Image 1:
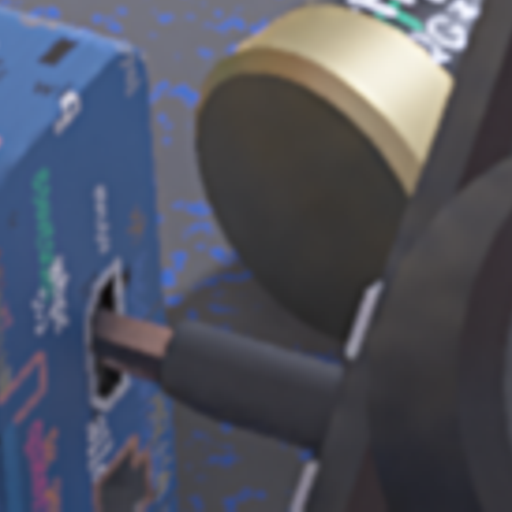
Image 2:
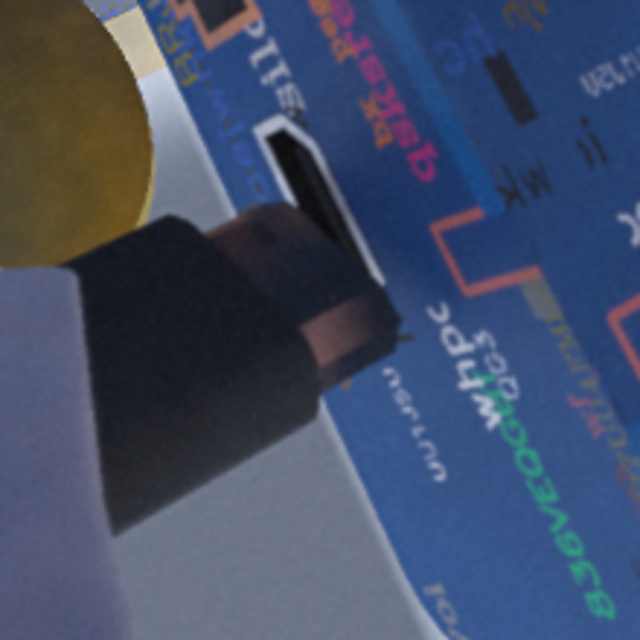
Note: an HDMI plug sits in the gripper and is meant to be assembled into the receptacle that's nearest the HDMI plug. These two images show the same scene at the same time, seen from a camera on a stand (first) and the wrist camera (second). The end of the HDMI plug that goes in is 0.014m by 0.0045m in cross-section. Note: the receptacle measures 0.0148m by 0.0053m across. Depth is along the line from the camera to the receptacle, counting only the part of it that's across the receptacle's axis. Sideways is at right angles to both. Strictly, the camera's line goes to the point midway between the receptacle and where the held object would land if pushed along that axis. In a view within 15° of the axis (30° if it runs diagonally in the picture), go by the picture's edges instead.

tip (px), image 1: [115, 343]
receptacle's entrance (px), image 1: [105, 342]
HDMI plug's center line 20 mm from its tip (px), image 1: [290, 398]
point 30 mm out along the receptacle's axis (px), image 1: [368, 426]
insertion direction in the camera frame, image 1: [-0.88, -0.22, 0.42]
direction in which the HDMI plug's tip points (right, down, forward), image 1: [-0.88, -0.22, 0.42]
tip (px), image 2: [332, 262]
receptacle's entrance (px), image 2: [324, 220]
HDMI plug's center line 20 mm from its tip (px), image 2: [115, 375]
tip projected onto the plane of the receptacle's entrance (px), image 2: [358, 249]
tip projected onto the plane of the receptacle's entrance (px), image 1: [92, 335]
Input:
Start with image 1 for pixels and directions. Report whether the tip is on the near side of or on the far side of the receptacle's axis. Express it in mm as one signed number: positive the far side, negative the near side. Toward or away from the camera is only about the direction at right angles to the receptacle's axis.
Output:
-3.6
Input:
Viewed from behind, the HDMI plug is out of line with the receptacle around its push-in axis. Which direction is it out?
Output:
Counterclockwise
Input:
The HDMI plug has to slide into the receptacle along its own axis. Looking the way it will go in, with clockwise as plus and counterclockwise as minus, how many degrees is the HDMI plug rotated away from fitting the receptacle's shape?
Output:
-40°
